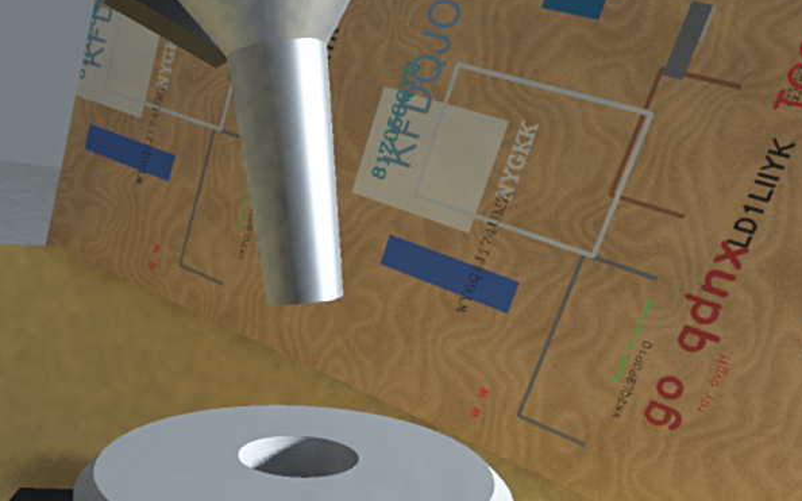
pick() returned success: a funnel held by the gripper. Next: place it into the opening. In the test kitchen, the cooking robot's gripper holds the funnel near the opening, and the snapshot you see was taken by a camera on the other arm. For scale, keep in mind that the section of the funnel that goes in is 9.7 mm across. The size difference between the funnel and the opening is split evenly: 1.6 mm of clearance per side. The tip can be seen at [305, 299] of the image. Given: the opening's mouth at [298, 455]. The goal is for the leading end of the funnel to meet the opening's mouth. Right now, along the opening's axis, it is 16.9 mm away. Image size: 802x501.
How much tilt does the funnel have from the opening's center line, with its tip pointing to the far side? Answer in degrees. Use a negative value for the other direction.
-3

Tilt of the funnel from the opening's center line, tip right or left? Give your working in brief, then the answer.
Tip at [305, 299]
20 mm back along its center line: [281, 95]
If it were straight, that would be at [312, 93]
The difference has a component of 31.2 px left
At about 10.32 px/mm, that's 31.2 / 10.32 = 3.0 mm
Its rear end leans asin(3.0 / 20) = 9° that way, so its tip points right
Final answer: Right

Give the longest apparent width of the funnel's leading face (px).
76 px

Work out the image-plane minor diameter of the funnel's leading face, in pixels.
8 px

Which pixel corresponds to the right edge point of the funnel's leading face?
[342, 294]

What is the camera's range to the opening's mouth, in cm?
8.7 cm

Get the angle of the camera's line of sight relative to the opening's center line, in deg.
70°

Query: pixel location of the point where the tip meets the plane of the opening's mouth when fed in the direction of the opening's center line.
[299, 455]
